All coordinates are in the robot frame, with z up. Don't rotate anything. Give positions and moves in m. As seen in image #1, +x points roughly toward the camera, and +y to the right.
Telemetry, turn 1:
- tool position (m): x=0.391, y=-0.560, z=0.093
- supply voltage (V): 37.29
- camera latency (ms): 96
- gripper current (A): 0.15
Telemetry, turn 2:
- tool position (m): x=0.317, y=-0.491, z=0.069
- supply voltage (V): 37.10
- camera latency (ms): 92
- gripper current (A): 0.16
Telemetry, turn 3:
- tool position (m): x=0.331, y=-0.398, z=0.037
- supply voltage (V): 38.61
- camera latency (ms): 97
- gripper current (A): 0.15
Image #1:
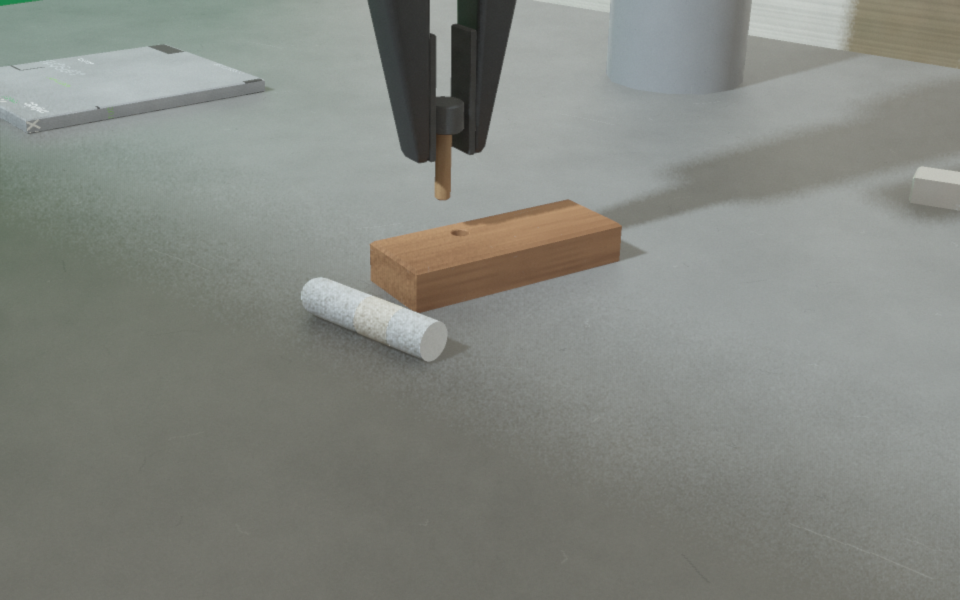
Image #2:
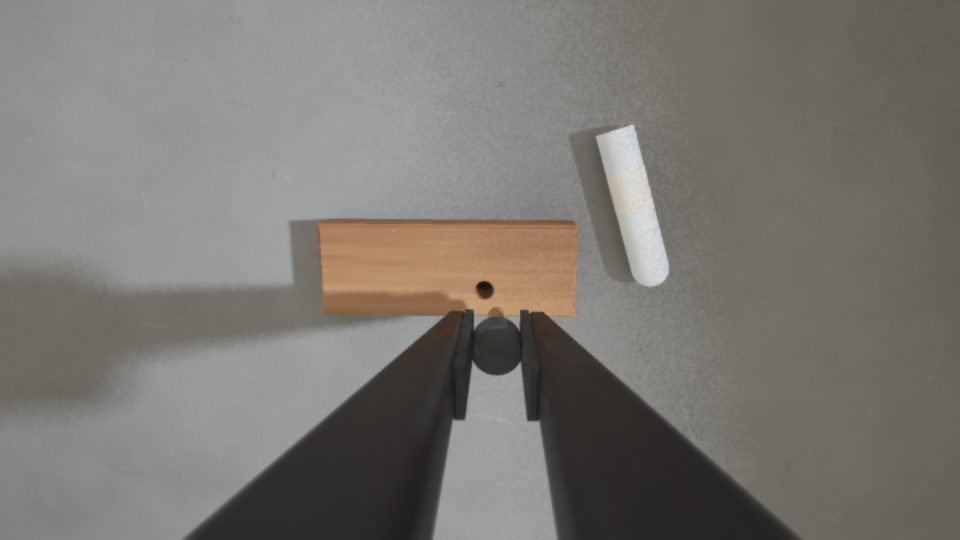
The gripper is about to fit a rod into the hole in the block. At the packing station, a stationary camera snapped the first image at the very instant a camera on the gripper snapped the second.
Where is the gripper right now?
x=0.331, y=-0.398, z=0.037
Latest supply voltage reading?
38.61 V
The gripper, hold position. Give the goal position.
x=0.331, y=-0.398, z=0.037
